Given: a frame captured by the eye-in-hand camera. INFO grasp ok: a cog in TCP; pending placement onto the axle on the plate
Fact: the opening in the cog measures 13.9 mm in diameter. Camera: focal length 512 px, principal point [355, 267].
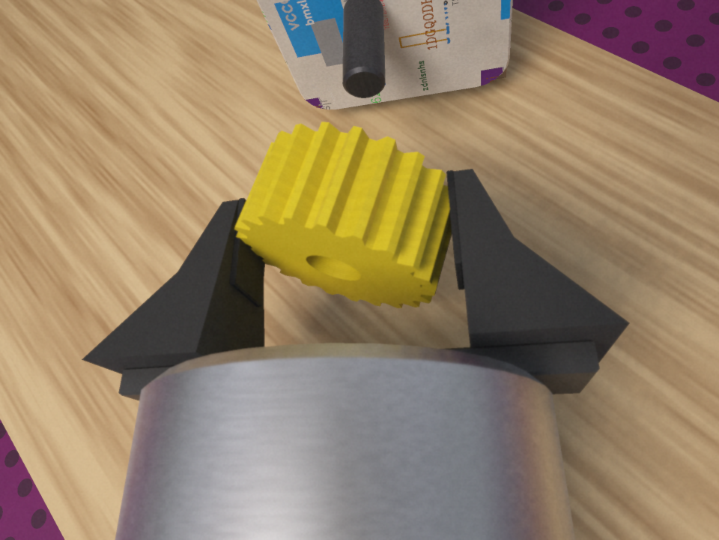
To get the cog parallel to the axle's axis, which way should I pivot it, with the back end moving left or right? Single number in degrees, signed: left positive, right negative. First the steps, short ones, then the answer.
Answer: Leading end at [362, 185]
20 mm back along its center line: [337, 255]
If it were straight, that would be at [362, 257]
The difference has a component of 25.3 px left
At about 4.18 px/mm, that's 25.3 / 4.18 = 6.1 mm
Its back end leans asin(6.1 / 20) = 18° that way, so its leading end points right
So: -18
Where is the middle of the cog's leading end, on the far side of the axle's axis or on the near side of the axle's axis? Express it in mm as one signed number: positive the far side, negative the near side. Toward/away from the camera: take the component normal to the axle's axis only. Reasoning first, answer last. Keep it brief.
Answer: Leading end at [362, 185], axle at [363, 85]
Gap along the axis ≈ 33.1 mm
Pushed straight on, it lands at [362, 83]
Its miss has a component of 1.5 px to the near side
Scale that way ≈ 2.6 px/mm
Offset = 1.5 / 2.6 = 0.6 mm
So: -0.6
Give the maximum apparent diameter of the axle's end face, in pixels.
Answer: 36 px
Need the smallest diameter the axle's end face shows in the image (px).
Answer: 26 px
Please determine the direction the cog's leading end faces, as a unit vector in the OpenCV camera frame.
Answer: [0.30, -0.90, 0.31]
